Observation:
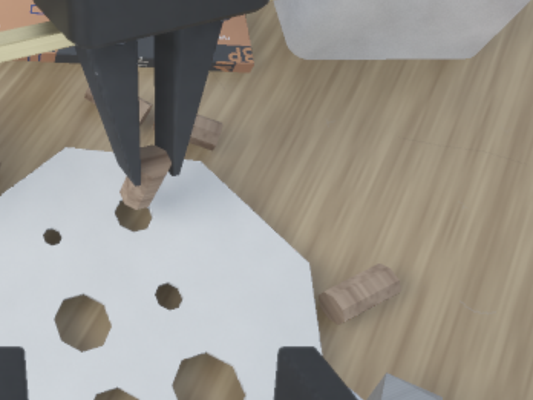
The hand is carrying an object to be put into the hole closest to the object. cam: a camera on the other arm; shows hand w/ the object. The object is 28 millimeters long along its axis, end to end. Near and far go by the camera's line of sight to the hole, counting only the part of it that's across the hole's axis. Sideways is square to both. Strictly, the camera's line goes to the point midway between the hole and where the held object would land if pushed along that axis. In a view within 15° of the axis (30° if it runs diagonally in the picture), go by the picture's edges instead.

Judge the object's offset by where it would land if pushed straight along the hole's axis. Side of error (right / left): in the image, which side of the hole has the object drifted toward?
Left
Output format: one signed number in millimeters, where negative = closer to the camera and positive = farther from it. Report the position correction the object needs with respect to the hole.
-2.4
